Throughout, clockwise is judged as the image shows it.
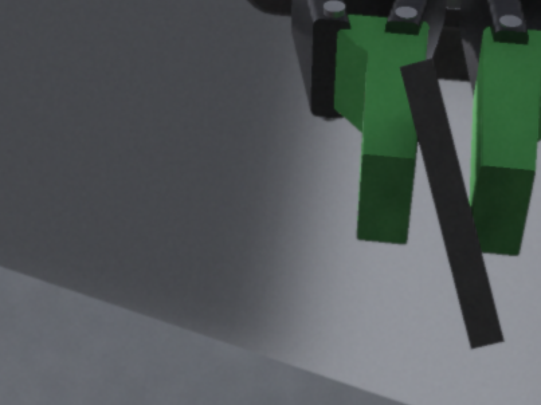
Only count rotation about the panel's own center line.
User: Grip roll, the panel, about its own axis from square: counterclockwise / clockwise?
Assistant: counterclockwise
